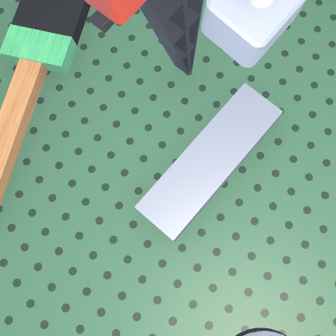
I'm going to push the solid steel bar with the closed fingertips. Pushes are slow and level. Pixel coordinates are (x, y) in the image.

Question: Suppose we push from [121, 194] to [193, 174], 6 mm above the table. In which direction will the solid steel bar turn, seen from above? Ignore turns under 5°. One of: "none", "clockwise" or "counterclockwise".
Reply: counterclockwise
